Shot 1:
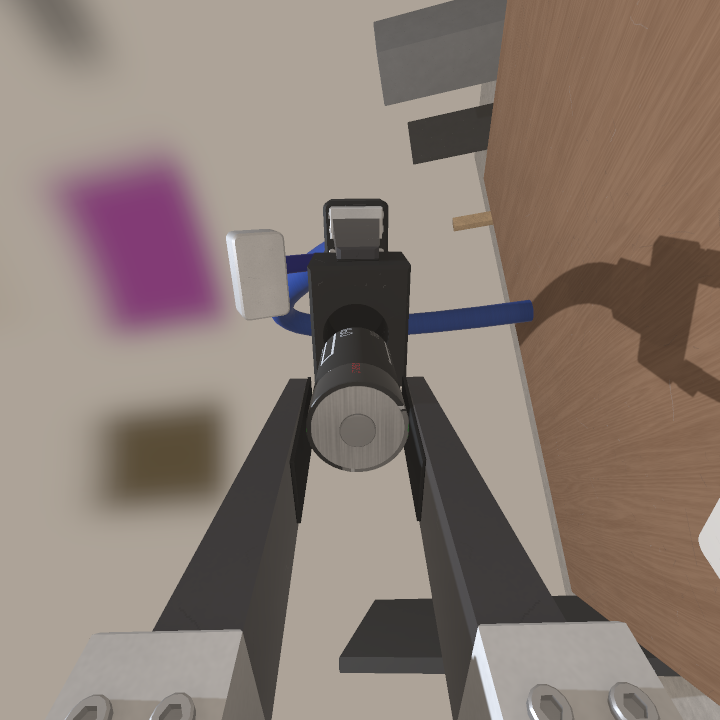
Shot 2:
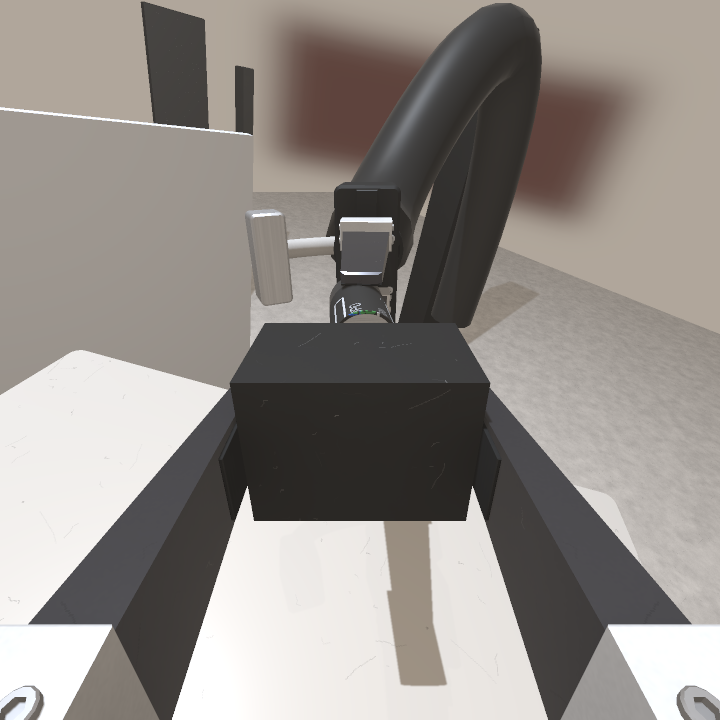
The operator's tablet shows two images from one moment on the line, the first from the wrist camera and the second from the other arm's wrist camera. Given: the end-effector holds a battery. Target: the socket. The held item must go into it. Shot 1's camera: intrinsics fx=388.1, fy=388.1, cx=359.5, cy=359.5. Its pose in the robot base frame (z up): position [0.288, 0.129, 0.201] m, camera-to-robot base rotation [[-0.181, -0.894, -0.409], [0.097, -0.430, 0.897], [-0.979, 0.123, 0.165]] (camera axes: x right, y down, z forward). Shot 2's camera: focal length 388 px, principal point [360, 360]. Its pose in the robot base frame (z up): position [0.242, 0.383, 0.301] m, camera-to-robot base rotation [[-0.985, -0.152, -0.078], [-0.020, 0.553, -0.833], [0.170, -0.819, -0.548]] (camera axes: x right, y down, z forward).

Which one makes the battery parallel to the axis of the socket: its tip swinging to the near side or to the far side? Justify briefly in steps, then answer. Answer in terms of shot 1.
If it were straight, the battery would be seen about 25° from end-on
It's seen about 20° from end-on
Its rear end leans 25 - 20 = 5° to the near side, so its tip points to the far side
Answer: near side
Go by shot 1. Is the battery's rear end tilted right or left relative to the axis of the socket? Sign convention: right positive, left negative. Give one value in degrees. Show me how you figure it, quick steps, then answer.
Tip at [355, 360]
50 mm back along its center line: [357, 429]
If it were straight, that would be at [357, 442]
The difference has a component of 0.7 px right
At about 3.98 px/mm, that's 0.7 / 3.98 = 0.2 mm
Its rear end leans asin(0.2 / 50) = 0° that way
Answer: 0
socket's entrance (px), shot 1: [356, 335]
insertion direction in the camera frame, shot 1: [-0.02, -0.41, 0.91]
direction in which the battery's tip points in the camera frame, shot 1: [-0.02, -0.34, 0.94]
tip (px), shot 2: [365, 343]
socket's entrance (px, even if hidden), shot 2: [365, 377]
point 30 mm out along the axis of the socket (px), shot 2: [364, 339]
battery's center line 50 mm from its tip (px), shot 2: [355, 301]
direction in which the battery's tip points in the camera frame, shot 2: [0.08, 0.45, -0.89]
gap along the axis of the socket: 25.7 mm
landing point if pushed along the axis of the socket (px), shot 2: [366, 377]
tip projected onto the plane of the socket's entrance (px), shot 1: [355, 336]
